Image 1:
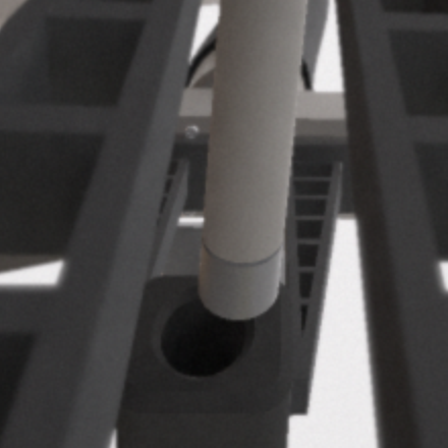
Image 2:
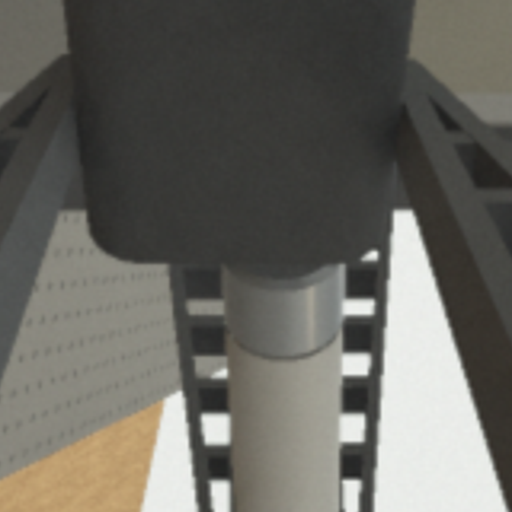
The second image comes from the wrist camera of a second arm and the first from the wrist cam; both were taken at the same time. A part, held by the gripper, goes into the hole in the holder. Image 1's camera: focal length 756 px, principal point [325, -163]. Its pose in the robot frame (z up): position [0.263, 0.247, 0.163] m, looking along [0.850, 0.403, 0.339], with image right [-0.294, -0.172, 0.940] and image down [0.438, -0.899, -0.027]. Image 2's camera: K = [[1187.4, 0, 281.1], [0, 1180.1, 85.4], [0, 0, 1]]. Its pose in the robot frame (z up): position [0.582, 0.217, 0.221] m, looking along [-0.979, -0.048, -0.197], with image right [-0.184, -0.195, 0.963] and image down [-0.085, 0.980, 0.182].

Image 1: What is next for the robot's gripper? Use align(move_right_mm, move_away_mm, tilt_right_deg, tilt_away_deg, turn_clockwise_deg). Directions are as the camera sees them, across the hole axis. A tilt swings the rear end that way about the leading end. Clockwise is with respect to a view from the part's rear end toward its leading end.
align(-6.6, 0.4, -3, -6, 0)
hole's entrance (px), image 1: [203, 329]
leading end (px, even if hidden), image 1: [238, 290]
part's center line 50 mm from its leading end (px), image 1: [258, 60]
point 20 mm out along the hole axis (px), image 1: [205, 251]
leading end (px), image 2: [282, 241]
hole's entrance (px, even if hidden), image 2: [230, 184]
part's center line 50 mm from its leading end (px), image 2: [286, 487]
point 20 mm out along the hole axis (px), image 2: [229, 290]
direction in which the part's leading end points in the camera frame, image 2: [-0.01, -0.82, -0.57]
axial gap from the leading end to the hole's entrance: 10.2 mm
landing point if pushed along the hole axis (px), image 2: [285, 185]
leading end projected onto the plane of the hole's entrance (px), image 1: [236, 328]
